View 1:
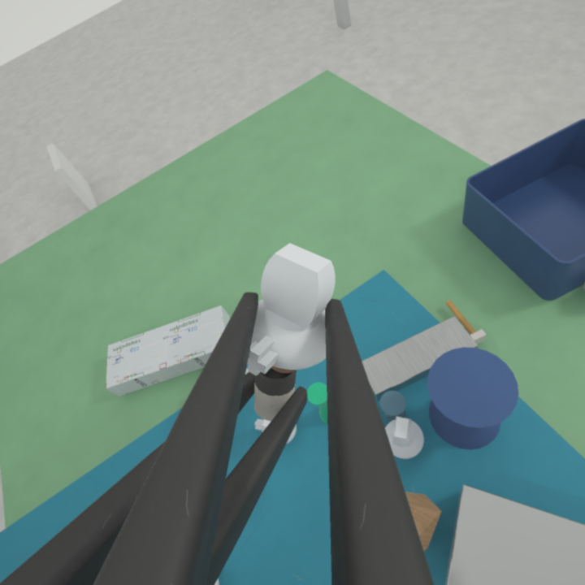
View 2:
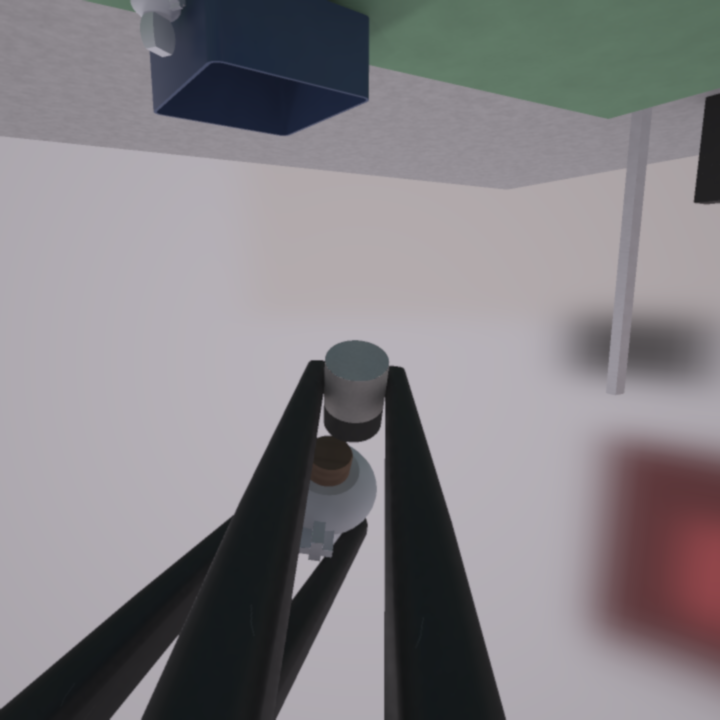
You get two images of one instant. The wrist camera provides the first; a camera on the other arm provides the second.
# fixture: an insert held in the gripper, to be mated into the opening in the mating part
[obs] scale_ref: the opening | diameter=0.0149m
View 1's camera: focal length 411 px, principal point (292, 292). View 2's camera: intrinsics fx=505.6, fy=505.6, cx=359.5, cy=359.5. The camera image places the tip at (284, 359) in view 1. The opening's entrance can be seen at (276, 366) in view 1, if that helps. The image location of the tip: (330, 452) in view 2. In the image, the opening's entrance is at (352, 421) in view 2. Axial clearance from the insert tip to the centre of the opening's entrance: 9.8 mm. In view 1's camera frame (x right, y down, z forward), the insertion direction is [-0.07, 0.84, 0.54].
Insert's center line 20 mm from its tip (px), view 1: (291, 321)
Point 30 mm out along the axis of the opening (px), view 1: (279, 307)
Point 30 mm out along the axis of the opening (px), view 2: (347, 482)
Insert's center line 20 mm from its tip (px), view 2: (322, 492)
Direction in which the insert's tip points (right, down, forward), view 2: [0.16, -0.77, -0.62]
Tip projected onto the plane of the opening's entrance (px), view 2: (330, 430)
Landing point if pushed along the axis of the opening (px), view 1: (282, 378)

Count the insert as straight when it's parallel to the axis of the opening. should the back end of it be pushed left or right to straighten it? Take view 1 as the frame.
left

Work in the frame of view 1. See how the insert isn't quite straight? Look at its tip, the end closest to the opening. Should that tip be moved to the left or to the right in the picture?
Right

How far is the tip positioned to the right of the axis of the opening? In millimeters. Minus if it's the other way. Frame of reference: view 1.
3

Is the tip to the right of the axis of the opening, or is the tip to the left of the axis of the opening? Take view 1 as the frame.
Right

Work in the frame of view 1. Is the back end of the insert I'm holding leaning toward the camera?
Yes.

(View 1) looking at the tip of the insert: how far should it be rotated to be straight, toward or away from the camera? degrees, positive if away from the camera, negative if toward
-3.6°

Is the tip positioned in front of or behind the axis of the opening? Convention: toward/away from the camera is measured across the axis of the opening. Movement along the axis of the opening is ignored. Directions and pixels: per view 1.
In front

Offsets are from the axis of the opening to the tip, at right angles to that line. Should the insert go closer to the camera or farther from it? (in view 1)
Farther

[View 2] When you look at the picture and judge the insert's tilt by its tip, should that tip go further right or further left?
The tip should go further left.

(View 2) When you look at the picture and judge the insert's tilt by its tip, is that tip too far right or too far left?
The tip is too far right.
